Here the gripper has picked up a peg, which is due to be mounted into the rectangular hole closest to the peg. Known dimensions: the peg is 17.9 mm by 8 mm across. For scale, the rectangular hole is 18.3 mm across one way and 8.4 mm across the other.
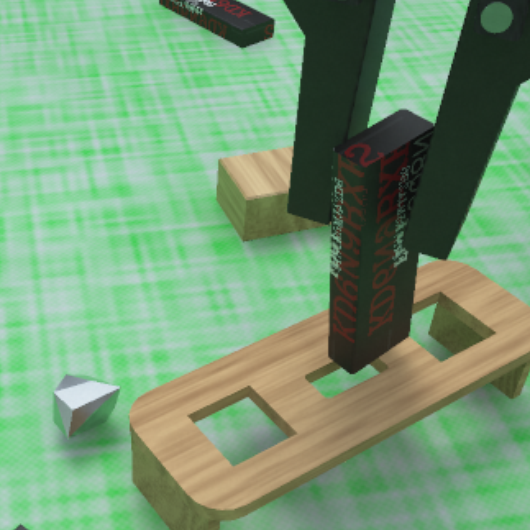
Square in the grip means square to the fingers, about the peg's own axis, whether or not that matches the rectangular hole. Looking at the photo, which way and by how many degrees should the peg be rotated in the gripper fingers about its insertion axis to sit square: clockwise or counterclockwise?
counterclockwise, 26.8°
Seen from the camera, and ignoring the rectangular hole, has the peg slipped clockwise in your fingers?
Yes
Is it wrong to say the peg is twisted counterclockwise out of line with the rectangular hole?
No
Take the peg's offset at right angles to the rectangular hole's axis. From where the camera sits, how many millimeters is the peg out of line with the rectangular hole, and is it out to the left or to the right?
3.4 mm, to the right
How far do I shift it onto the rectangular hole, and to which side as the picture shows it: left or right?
3.4 mm to the left
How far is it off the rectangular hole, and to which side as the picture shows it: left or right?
3.4 mm to the right
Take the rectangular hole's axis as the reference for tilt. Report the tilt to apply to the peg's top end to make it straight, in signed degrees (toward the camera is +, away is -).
-5.7°
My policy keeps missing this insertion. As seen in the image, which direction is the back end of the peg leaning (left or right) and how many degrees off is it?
Left, 5.9 degrees
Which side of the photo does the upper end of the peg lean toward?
The left.
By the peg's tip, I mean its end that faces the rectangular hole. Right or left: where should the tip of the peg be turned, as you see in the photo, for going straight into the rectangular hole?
left
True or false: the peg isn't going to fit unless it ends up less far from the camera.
True
